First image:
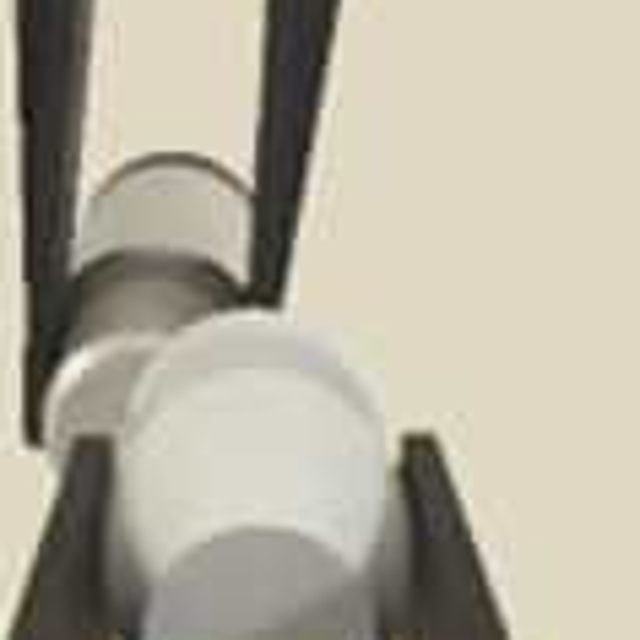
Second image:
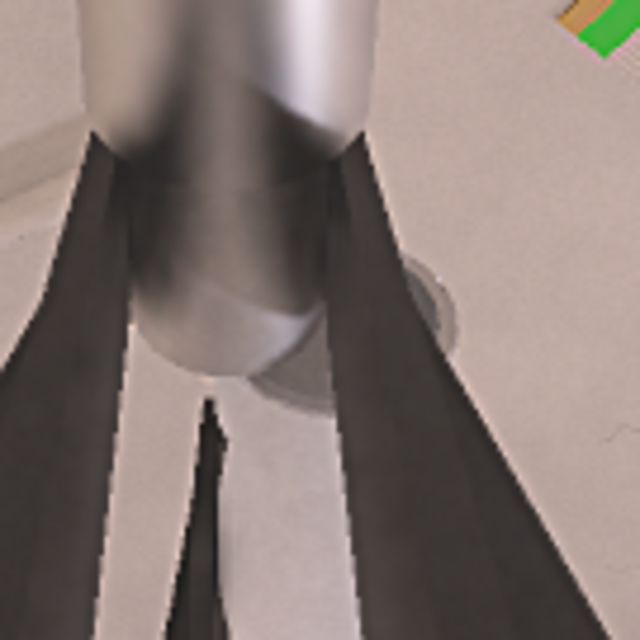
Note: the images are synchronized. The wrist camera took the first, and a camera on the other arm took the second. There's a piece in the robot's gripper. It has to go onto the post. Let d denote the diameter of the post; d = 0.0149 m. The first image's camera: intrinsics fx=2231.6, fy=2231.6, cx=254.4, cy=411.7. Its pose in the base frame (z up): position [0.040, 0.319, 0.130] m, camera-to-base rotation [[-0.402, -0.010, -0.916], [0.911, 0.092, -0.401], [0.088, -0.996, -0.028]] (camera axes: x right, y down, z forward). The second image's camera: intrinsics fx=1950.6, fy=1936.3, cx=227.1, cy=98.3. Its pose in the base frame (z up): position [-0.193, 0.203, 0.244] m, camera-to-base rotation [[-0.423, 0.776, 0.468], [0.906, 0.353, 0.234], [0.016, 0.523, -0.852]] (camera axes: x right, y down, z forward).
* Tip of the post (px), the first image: [140, 432]
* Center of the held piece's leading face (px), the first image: [253, 435]
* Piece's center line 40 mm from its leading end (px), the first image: [258, 590]
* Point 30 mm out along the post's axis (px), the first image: [118, 556]
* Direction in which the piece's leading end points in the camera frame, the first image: [-0.01, -0.21, 0.98]
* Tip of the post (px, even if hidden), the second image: [227, 310]
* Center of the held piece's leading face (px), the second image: [336, 319]
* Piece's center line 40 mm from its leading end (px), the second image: [320, 608]
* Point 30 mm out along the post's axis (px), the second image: [227, 526]
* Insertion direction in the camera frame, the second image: [0.00, -0.72, -0.70]
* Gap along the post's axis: 0.000 m
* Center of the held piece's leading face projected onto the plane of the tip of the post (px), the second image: [336, 315]
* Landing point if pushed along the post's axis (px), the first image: [253, 433]
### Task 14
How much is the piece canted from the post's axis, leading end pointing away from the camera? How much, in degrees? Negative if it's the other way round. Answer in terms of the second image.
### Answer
+2
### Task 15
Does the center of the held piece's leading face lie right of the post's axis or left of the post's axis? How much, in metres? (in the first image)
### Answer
Right, 0.008 m
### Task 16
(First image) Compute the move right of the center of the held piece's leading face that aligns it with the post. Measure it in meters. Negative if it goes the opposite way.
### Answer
-0.008
